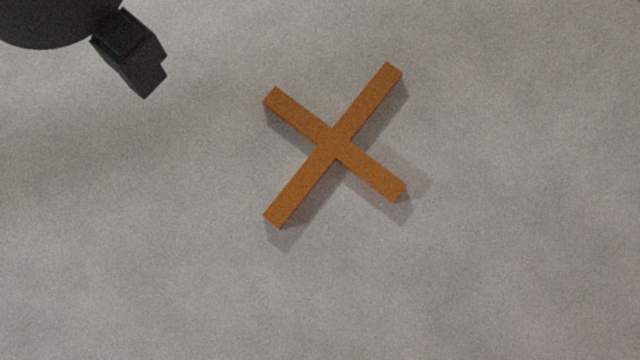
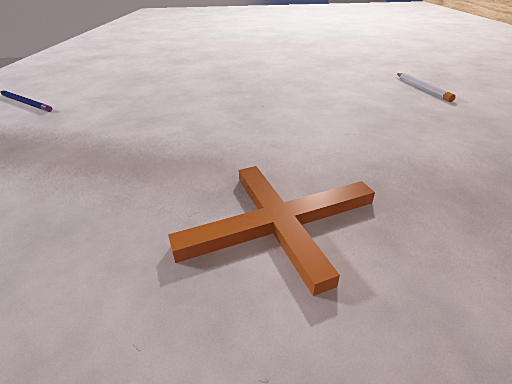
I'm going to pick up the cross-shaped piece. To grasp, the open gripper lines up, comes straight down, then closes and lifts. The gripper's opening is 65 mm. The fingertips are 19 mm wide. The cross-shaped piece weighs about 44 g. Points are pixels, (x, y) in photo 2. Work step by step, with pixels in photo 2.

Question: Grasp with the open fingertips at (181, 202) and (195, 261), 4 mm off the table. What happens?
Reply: Way in: clear.
The fingers overlap it by 7 mm from their tips.
Width at the pads: 17 mm
Once gripped, the pads press on it head-on.
Weight: about 44 g
Center of mass: (278, 217), 65 mm horizontally from the middle of where it's gripped
The pads can hold that.
Answer: It's held firmly, and lifts cleanly.
